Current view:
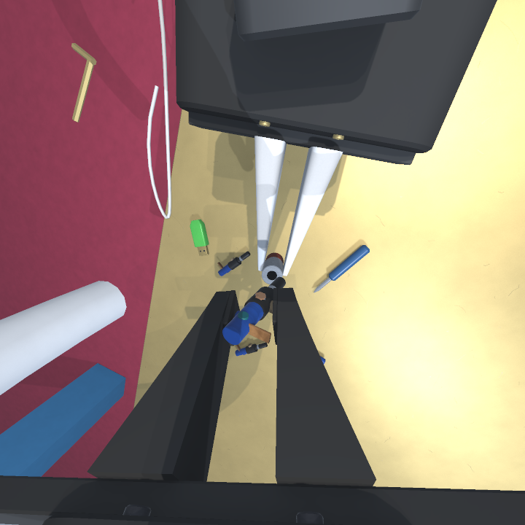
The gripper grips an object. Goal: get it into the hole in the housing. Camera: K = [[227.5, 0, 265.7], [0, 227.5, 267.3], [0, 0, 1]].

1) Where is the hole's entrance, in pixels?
(272, 275)
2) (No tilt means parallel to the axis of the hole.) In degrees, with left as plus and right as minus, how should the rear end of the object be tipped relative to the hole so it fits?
-19.9°
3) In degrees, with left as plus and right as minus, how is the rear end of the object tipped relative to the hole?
+19.9°
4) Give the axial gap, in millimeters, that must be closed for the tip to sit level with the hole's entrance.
16.4 mm
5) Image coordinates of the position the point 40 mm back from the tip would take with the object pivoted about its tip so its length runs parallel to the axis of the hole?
(277, 322)
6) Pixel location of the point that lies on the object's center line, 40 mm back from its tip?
(243, 322)
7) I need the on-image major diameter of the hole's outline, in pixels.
10 px
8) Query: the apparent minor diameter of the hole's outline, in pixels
9 px
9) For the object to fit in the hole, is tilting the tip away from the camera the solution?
Yes
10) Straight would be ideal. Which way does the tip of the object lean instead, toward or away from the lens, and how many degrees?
Toward the lens, 6.0°
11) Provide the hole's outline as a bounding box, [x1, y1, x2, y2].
[266, 270, 277, 280]
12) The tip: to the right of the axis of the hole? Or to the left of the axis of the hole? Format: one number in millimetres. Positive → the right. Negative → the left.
+5.6
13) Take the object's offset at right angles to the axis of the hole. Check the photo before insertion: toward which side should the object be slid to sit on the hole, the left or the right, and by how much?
The left, 5.6 mm
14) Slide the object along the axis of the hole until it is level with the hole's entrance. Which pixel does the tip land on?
(281, 271)
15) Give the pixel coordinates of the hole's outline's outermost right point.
(277, 276)
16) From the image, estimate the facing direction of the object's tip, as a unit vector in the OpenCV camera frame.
[0.43, -0.37, 0.82]
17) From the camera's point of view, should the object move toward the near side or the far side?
Toward the far side.
